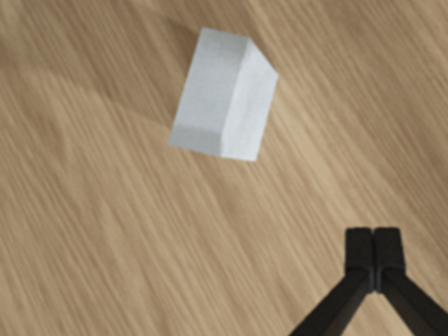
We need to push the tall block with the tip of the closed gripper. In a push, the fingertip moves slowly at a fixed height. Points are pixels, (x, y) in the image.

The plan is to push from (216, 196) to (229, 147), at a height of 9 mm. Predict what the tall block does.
It slides along with almost no turn.
